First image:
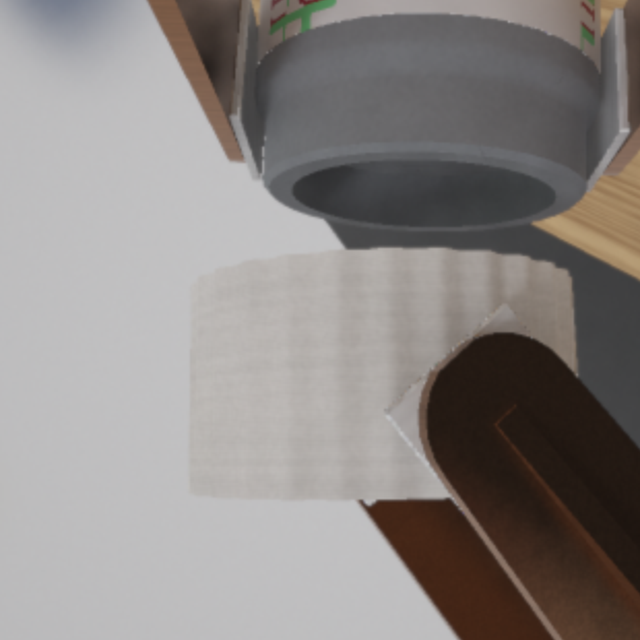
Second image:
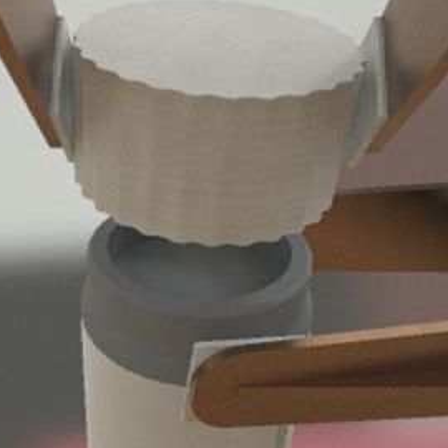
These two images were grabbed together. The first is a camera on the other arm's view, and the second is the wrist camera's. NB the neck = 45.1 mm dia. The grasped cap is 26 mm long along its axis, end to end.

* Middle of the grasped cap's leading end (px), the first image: [381, 289]
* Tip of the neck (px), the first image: [422, 198]
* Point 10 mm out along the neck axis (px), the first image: [420, 268]
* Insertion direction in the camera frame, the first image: [0.04, -0.99, 0.15]
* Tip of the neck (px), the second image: [198, 244]
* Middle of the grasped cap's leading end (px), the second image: [202, 172]
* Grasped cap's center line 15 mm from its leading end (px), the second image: [210, 101]
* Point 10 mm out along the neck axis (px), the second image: [201, 201]
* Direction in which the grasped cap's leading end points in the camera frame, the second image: [-0.04, 0.81, 0.58]
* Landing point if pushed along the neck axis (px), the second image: [199, 230]
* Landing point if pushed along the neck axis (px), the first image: [384, 193]

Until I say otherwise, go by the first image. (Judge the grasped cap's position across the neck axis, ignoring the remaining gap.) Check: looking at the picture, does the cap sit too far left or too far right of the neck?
Too far left

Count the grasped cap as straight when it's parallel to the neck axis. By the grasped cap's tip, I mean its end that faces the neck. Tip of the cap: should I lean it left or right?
Right.

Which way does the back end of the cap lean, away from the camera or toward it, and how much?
Toward the camera, 1.7 degrees.

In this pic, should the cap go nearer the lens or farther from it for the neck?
Farther

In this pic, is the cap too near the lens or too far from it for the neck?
Too near

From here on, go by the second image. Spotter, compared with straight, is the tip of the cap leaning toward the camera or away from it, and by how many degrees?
Away from the camera, 2.7°

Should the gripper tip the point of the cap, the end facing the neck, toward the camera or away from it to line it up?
Toward the camera
